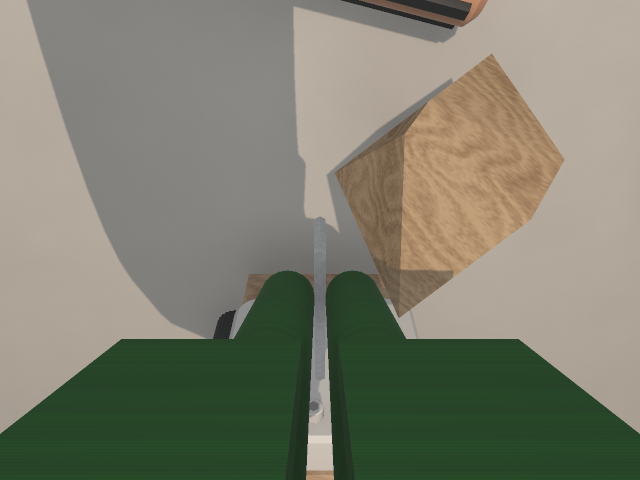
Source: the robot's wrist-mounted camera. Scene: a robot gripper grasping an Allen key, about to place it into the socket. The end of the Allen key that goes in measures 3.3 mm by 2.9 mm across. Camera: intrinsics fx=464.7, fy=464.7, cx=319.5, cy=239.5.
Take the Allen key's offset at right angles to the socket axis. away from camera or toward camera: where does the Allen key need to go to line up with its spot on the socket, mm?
toward camera, 3.2 mm

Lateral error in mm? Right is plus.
1.9 mm

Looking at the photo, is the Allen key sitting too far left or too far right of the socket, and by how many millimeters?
Too far right, 1.9 mm
